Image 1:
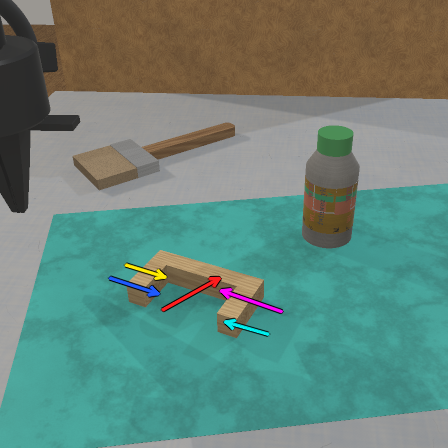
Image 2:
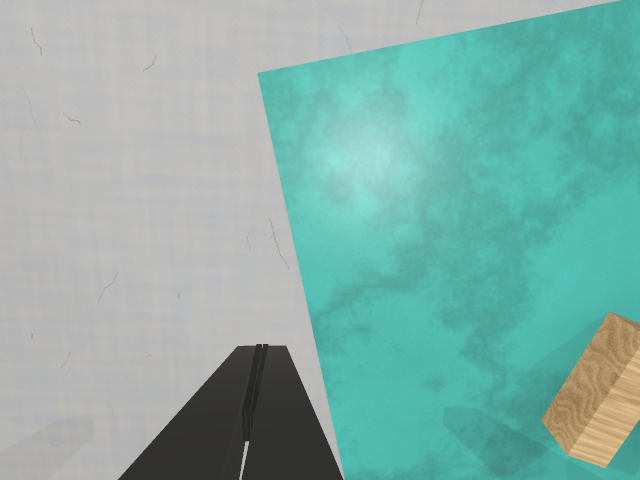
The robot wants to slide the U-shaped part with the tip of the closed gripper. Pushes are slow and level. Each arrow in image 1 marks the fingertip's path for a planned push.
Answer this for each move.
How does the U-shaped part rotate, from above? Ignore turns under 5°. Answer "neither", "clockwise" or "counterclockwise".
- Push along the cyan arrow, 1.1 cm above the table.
clockwise
